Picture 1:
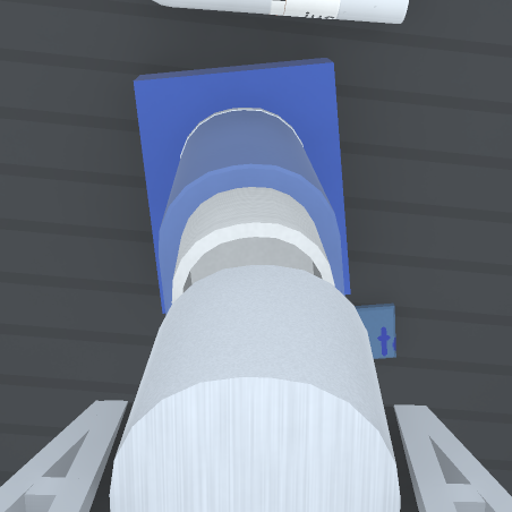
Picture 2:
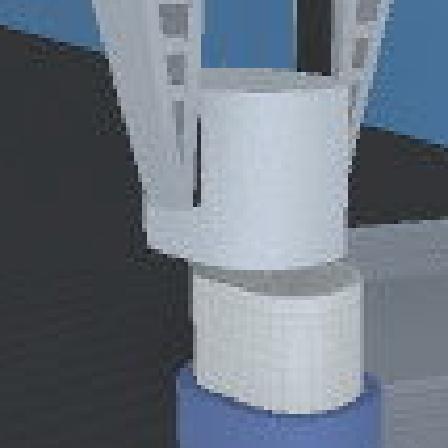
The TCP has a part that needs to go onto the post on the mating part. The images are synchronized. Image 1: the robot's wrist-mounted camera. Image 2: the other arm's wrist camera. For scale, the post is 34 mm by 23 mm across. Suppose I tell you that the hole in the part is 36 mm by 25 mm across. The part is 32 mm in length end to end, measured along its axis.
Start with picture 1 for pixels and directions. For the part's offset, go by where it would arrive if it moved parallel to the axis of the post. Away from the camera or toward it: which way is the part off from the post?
away
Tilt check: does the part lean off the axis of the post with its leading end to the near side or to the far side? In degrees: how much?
2.0° to the near side
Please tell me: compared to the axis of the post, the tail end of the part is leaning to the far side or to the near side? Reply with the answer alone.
far side
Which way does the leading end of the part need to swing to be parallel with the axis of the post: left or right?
left
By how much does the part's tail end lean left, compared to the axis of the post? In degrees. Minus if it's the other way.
3.9
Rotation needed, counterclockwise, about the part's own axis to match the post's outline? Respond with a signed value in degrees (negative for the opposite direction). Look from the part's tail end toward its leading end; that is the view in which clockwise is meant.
5.6
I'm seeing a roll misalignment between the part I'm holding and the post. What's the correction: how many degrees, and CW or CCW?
5.6° CCW
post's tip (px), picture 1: (258, 338)
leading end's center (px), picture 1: (262, 400)
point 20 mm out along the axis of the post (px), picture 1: (263, 405)
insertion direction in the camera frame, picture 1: [-0.05, -0.22, 0.97]
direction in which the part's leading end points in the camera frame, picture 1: [0.01, -0.26, 0.97]
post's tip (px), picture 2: (276, 271)
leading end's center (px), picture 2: (245, 246)
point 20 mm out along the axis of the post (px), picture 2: (273, 166)
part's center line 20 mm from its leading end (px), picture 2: (244, 141)
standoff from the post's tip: 3.1 mm
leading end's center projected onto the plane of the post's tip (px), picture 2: (245, 262)
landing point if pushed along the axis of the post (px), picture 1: (261, 390)
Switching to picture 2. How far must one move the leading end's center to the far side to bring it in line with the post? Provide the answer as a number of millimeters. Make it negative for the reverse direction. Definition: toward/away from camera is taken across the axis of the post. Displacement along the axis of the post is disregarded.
-5.8
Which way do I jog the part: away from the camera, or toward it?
toward
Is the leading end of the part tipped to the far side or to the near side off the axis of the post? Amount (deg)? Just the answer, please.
4.1° to the near side
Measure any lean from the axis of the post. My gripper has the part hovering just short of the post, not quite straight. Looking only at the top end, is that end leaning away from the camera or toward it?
Away from the camera.
